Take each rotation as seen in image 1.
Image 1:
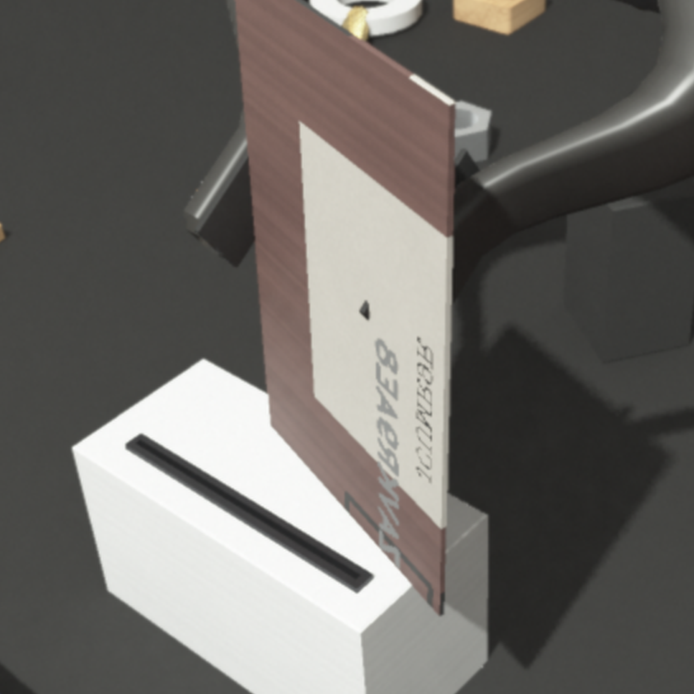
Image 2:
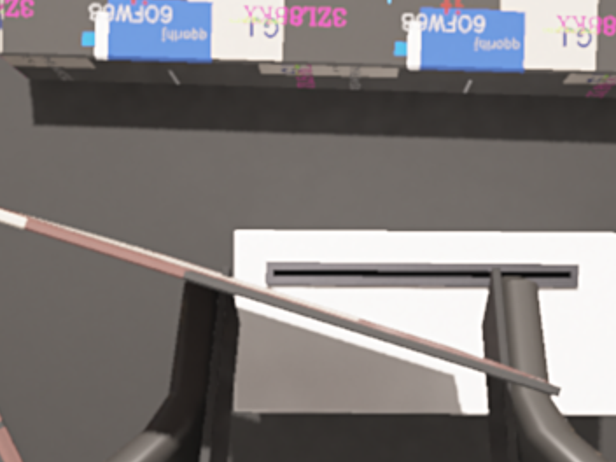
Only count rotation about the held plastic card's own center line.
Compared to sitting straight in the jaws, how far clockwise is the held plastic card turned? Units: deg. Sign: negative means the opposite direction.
17
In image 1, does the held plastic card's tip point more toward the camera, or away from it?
Away
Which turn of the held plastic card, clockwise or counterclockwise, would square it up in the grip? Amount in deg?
17° counterclockwise
